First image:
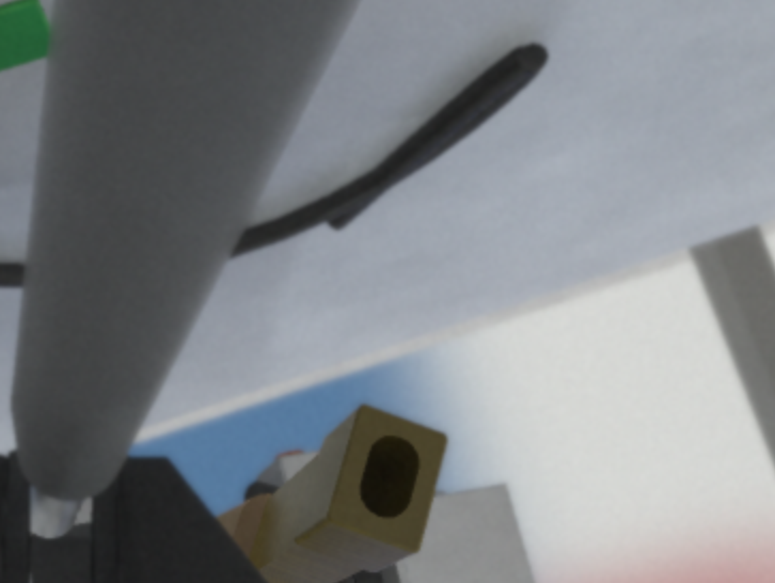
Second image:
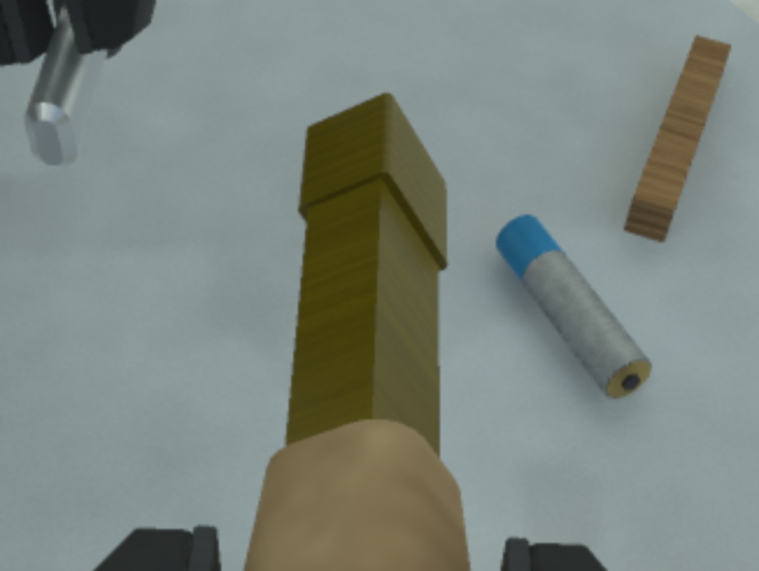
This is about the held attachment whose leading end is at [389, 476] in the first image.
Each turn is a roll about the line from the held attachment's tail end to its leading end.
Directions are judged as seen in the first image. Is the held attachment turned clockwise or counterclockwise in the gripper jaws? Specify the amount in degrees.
30° clockwise

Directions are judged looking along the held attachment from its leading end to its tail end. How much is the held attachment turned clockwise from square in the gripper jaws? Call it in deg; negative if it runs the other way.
30

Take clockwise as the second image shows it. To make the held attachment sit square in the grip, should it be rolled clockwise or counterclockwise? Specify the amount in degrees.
30° clockwise

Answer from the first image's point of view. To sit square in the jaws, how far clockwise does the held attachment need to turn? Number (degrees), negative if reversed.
-30
